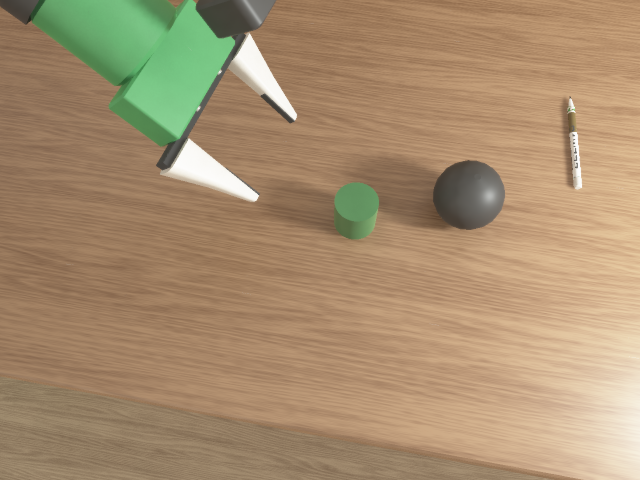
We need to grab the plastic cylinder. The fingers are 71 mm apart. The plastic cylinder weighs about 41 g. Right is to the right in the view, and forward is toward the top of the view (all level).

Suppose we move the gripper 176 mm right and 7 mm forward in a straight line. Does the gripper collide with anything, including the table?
No.
